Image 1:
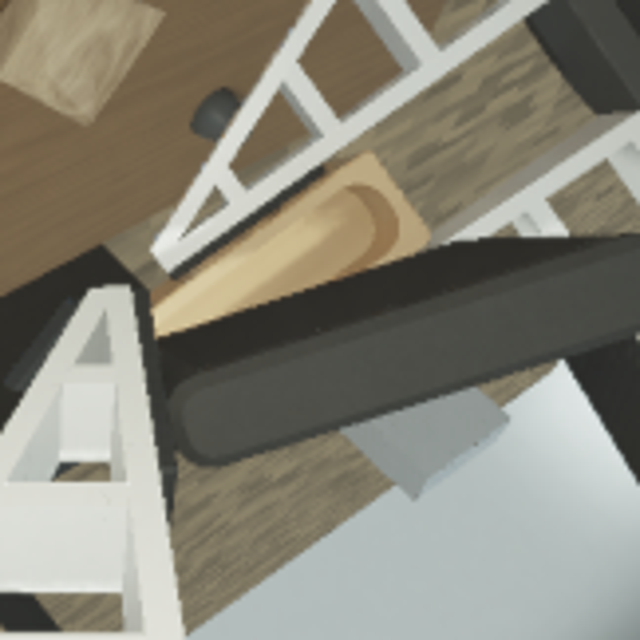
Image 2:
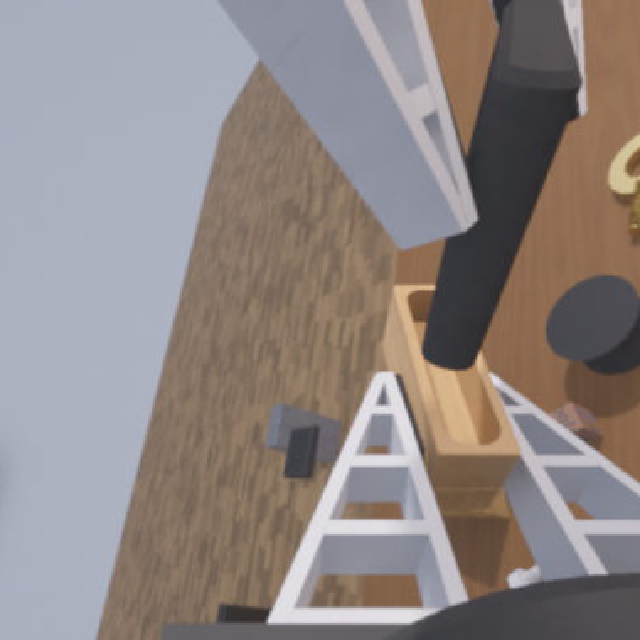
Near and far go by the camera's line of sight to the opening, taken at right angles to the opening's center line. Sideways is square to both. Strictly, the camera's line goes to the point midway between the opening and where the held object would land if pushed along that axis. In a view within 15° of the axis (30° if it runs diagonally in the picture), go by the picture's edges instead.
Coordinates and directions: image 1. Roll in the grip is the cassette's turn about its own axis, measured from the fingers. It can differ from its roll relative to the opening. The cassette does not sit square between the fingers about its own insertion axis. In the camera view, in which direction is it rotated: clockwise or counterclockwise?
Counterclockwise
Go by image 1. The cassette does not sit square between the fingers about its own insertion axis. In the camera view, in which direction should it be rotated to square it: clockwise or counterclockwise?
Clockwise
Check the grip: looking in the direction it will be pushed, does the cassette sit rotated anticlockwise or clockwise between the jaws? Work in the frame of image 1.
It sits rotated anticlockwise between the jaws.
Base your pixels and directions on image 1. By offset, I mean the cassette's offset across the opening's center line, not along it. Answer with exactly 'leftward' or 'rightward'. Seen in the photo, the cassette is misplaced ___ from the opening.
rightward
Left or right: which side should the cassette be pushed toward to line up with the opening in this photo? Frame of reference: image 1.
left
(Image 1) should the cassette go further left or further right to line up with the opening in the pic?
further left
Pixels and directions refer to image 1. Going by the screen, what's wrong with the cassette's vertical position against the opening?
It's low
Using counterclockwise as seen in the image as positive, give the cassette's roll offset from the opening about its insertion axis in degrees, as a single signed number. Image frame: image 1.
-19
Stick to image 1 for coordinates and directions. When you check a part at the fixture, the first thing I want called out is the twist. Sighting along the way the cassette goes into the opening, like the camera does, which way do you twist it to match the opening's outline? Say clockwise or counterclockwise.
counterclockwise
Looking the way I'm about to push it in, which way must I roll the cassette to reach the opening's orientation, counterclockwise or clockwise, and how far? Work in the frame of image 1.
Counterclockwise, 19°.
